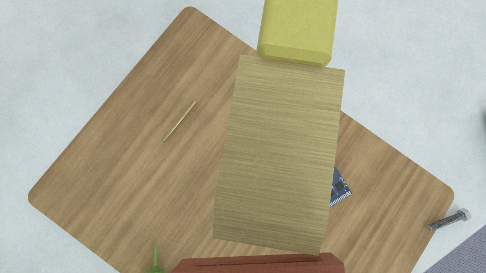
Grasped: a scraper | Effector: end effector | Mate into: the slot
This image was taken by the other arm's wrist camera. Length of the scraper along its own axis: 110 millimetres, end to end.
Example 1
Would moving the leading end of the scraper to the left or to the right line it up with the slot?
Left
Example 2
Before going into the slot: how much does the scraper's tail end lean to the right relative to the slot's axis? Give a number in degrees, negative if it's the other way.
11
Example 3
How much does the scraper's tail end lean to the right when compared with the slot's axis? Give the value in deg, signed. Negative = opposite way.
11
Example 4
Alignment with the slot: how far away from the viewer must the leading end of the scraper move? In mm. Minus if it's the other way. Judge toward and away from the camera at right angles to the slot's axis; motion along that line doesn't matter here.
-0.1
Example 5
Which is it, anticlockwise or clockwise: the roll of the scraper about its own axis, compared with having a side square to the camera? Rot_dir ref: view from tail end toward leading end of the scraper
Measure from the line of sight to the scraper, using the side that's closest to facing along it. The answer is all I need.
Anticlockwise
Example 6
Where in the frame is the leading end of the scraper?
(265, 246)
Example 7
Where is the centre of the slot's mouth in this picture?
(257, 261)
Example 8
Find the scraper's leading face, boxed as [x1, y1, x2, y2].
[213, 237, 317, 255]
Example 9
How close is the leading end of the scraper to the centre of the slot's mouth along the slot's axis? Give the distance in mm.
3.3 mm
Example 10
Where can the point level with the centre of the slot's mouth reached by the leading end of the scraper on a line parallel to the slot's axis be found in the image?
(266, 260)
